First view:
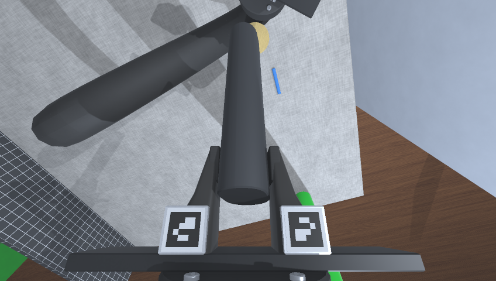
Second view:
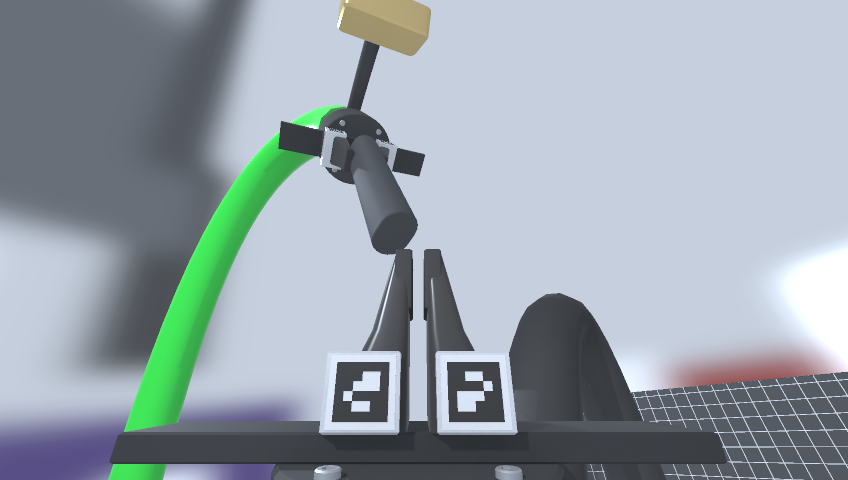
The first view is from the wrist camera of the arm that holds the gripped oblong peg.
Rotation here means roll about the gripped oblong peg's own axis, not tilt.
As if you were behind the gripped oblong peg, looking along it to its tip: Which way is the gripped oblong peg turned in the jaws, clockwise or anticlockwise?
anticlockwise
